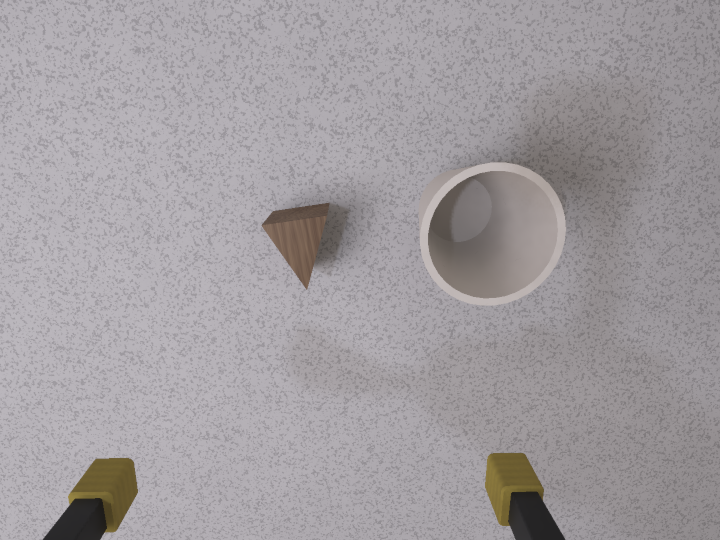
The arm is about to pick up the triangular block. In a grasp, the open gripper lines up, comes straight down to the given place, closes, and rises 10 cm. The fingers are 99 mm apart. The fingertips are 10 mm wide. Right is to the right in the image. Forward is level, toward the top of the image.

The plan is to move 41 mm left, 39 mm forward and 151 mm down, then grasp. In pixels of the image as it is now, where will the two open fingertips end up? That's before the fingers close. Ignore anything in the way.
(162, 230) and (344, 230)

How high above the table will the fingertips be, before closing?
17 mm

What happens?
It's held firmly, and lifts cleanly.

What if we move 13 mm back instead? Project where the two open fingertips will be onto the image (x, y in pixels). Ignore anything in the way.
(142, 513) and (482, 507)

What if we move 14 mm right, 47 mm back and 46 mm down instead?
(232, 497) and (481, 493)
